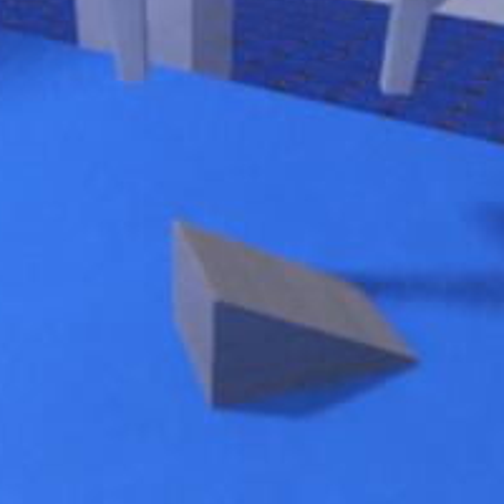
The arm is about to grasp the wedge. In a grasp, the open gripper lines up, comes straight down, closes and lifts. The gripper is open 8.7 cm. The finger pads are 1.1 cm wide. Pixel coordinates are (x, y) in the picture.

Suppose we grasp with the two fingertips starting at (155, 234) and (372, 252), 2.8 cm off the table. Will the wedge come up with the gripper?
No.
